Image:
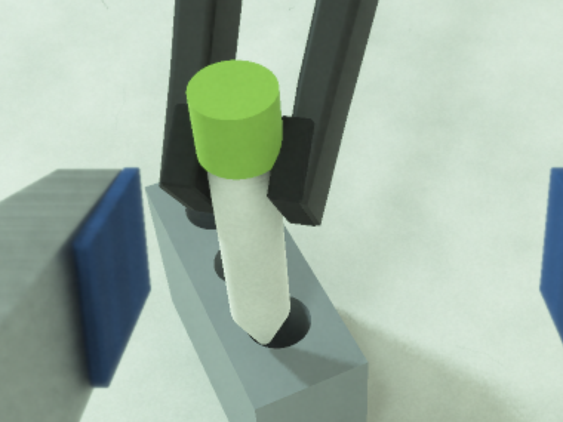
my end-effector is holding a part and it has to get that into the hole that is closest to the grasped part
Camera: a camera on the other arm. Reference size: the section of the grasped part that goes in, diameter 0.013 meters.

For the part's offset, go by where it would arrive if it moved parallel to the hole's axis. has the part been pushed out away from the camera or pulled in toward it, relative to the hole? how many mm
pulled in toward the camera, 6 mm
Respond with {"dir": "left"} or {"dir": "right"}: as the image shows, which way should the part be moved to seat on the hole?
{"dir": "right"}
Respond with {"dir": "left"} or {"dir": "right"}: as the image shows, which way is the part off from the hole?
{"dir": "left"}
